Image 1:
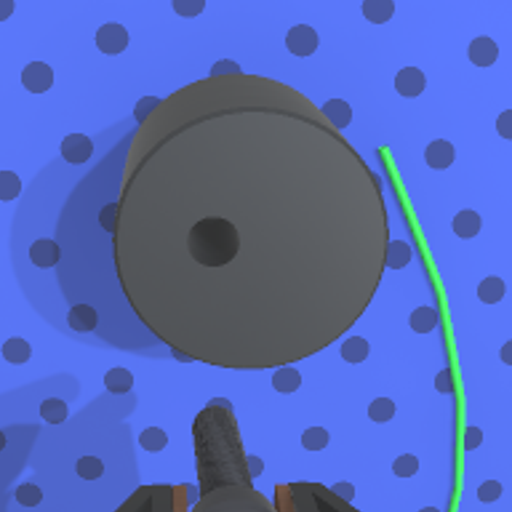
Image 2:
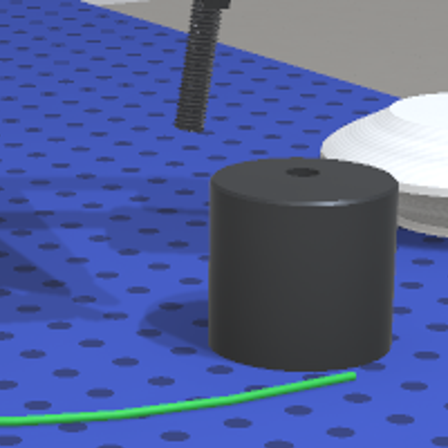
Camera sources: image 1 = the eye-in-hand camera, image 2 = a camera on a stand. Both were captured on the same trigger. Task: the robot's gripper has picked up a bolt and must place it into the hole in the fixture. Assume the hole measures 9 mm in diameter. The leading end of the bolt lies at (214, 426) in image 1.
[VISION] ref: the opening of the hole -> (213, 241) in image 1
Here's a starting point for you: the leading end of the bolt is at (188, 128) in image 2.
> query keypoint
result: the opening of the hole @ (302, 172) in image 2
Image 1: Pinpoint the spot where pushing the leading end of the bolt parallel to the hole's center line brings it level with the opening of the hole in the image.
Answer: (212, 396)

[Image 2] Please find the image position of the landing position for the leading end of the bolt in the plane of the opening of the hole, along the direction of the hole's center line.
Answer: (188, 174)

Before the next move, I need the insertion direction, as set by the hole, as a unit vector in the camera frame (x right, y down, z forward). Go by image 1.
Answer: [-0.03, -0.49, 0.87]

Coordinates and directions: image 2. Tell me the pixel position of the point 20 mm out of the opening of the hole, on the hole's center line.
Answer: (305, 94)

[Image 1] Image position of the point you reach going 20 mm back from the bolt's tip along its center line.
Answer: (223, 471)

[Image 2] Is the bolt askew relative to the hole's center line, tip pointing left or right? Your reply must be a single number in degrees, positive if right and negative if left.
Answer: -8

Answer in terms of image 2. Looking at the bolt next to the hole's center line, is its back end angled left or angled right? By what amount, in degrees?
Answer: 8° right

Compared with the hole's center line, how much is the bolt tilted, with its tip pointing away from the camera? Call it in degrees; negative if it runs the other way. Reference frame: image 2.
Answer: 0

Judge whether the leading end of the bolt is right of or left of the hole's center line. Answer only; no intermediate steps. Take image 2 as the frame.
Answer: left

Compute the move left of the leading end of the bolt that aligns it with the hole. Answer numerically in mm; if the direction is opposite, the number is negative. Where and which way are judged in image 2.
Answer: -29.1

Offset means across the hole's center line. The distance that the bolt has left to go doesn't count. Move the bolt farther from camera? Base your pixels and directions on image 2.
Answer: Yes

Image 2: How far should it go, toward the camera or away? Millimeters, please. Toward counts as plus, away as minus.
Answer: -3.8 mm

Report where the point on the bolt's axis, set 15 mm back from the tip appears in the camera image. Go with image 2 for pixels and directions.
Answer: (197, 69)

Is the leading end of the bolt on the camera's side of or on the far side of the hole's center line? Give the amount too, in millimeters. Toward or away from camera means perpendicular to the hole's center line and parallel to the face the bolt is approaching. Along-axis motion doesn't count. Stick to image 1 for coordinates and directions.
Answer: 29.2 mm to the far side

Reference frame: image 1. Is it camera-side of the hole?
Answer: No.

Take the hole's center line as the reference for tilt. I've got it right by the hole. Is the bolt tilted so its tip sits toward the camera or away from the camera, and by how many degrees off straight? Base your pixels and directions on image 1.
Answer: Tip away from the camera, 8°
